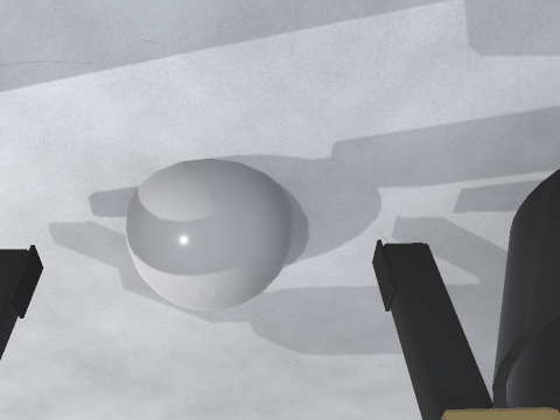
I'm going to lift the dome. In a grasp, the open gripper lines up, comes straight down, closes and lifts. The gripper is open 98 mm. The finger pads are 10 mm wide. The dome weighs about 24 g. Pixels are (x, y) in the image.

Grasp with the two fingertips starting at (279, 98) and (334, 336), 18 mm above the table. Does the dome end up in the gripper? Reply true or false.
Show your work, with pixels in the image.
Way in: clear.
Between the pads: nothing. They close 7 mm to the side of it.
Answer: false
